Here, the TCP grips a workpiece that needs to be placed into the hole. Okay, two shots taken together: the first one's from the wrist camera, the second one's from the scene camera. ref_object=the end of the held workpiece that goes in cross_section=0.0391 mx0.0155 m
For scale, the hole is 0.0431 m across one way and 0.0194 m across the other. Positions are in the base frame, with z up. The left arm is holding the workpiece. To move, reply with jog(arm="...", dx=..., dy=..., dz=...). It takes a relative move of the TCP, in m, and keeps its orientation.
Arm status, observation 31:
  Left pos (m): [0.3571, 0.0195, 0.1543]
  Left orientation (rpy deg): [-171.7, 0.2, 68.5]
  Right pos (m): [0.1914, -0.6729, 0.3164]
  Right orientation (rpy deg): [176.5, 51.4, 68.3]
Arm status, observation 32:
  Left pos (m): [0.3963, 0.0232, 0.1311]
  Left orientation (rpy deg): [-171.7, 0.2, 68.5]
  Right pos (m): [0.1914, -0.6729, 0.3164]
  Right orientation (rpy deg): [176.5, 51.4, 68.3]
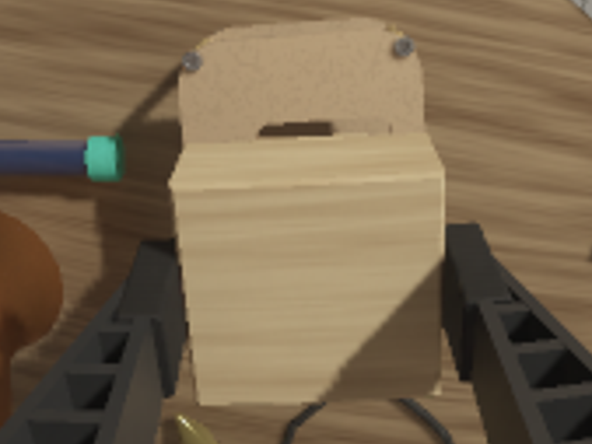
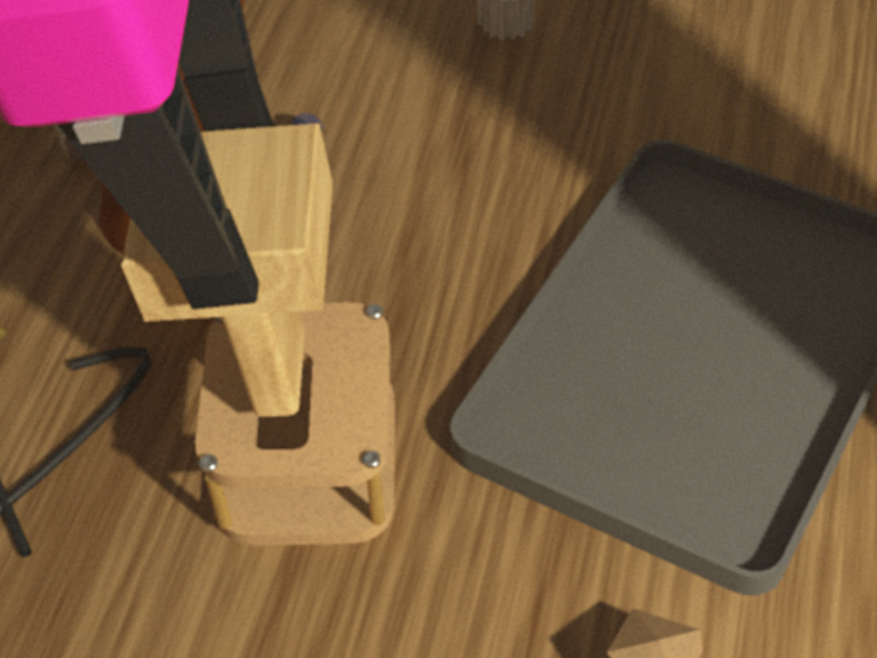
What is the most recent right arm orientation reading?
[176.5, 51.4, 68.3]

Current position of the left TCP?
[0.3963, 0.0232, 0.1311]

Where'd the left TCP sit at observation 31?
[0.3571, 0.0195, 0.1543]
